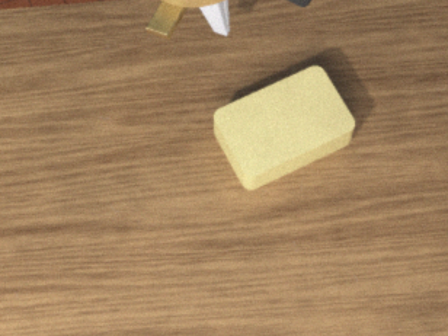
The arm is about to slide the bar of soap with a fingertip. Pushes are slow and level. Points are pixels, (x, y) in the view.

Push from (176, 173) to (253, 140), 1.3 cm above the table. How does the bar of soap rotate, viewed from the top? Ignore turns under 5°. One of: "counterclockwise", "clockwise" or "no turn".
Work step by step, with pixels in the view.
In the view, it goes mostly right.
The center of mass is at (283, 127).
The push's line passes through the center of mass.
Pushing right, through the center of mass, slides it with almost no turn.
Answer: no turn
